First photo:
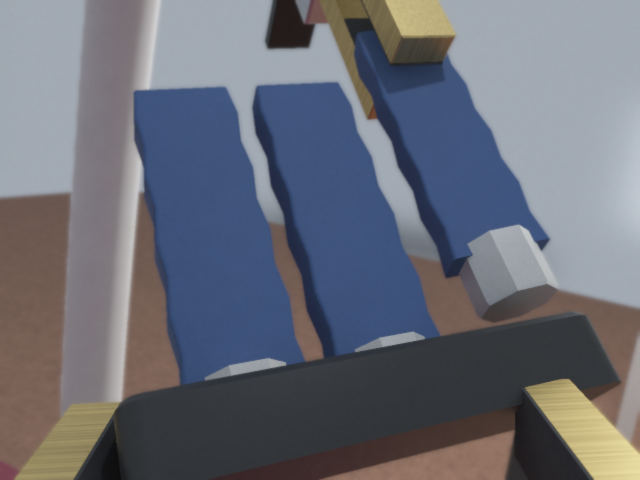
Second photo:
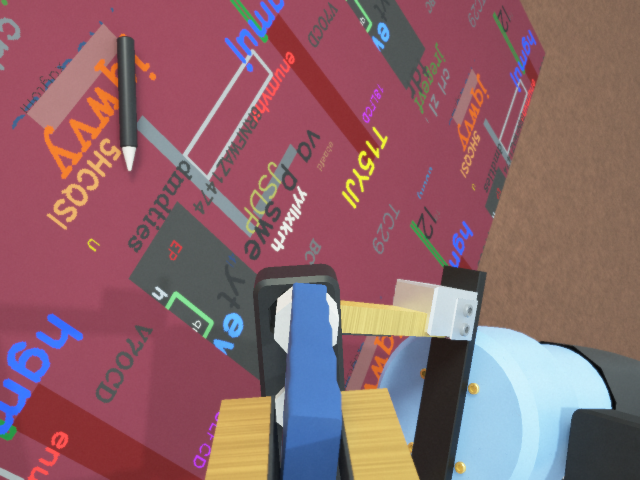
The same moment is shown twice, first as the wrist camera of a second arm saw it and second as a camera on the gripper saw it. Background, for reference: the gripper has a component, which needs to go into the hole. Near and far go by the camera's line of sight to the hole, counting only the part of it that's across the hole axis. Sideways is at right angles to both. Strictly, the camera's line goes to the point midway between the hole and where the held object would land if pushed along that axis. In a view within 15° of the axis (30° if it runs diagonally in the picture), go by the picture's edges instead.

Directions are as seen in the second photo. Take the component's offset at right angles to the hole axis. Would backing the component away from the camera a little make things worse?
No
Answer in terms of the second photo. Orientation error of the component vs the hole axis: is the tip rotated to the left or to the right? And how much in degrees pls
1 degree right
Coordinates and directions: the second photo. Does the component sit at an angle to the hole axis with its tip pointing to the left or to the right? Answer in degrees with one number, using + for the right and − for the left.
1
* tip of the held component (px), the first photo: [519, 304]
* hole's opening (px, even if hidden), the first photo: [510, 341]
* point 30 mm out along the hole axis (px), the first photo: [458, 226]
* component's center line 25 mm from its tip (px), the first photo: [475, 212]
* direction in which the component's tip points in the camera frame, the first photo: [0.27, 0.83, -0.49]
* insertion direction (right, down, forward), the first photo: [0.26, 0.84, -0.47]
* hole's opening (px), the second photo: [297, 318]
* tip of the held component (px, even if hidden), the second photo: [305, 311]
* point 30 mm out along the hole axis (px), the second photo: [299, 355]
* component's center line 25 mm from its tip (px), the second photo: [306, 342]
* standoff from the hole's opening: 6.9 mm
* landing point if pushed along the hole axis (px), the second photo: [305, 304]
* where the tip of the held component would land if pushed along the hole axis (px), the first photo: [532, 333]
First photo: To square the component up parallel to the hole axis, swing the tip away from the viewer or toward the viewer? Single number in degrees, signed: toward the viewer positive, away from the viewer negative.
-1
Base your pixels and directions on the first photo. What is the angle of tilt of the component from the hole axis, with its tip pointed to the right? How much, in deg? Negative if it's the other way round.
1
